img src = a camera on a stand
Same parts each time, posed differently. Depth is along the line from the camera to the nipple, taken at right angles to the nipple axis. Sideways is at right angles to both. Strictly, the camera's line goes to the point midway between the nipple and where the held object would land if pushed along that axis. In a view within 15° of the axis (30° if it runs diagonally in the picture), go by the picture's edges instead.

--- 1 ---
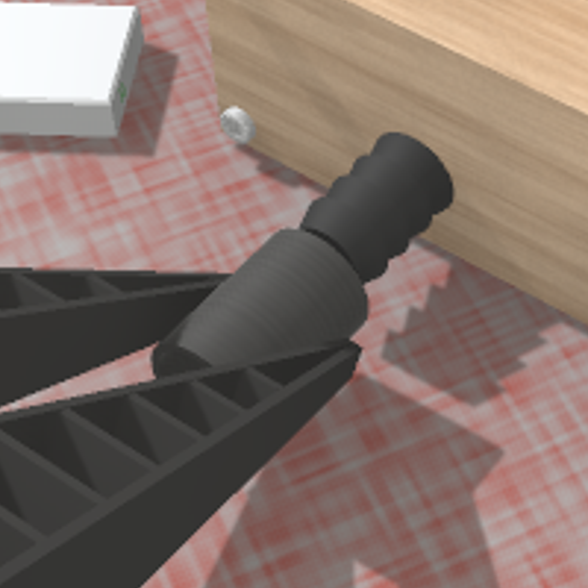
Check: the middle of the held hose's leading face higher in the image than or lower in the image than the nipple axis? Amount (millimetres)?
Lower, 1 mm
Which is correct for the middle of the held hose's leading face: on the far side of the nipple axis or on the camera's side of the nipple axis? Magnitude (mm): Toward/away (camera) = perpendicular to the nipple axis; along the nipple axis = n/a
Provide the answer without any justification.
Camera's side, 2 mm
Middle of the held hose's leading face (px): x=320, y=277
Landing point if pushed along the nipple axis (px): x=337, y=260
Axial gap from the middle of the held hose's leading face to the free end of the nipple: 4 mm

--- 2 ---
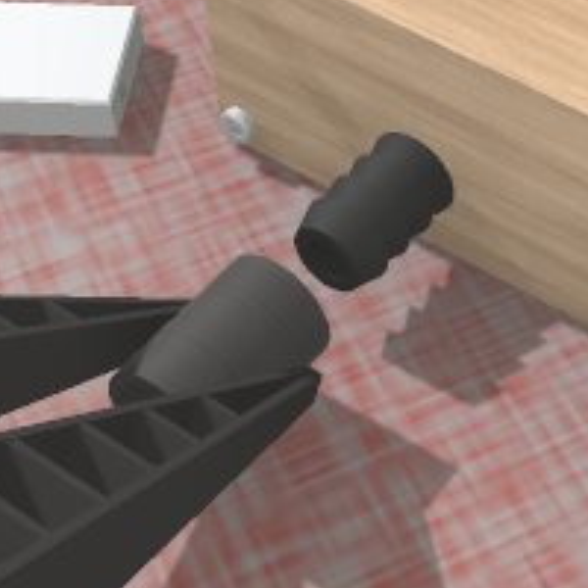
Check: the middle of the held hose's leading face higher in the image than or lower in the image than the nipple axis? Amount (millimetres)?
0 mm
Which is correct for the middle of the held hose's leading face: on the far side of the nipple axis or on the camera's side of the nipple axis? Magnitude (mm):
0 mm
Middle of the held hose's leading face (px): x=281, y=303
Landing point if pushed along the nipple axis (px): x=324, y=260
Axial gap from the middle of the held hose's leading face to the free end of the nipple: 10 mm

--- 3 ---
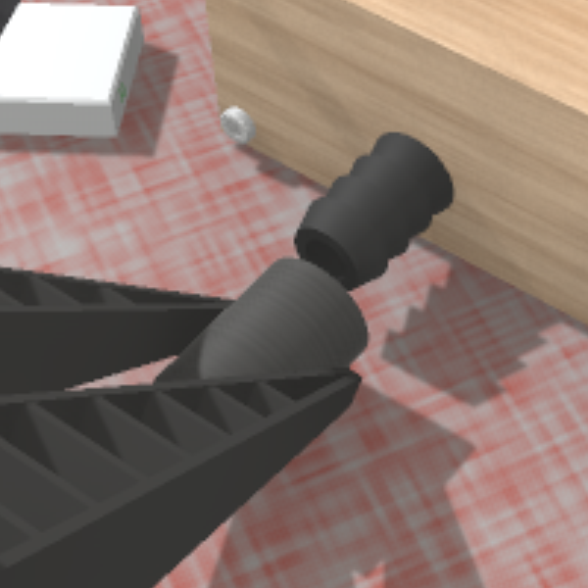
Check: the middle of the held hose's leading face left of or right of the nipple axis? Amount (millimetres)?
Right, 4 mm
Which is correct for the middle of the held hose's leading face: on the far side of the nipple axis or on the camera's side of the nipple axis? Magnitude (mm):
Far side, 1 mm
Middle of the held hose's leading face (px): x=319, y=306
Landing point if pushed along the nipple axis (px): x=342, y=282
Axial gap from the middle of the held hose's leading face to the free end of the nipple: 5 mm

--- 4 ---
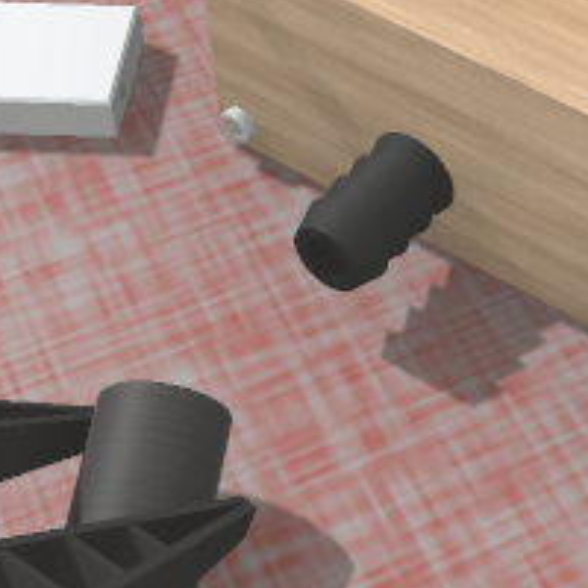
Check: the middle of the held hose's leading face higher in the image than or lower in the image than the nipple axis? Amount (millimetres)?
Higher, 1 mm
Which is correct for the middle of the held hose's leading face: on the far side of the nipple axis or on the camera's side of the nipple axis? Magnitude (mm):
Far side, 1 mm
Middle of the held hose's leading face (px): x=165, y=407
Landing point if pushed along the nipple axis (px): x=317, y=258
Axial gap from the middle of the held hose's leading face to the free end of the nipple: 33 mm

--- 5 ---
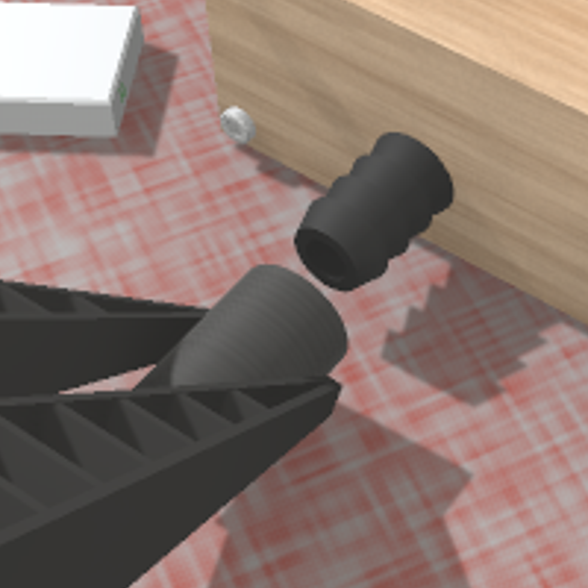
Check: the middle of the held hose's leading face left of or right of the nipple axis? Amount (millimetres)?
Right, 3 mm
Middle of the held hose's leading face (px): x=297, y=312
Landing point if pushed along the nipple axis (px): x=339, y=270
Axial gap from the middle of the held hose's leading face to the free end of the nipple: 10 mm
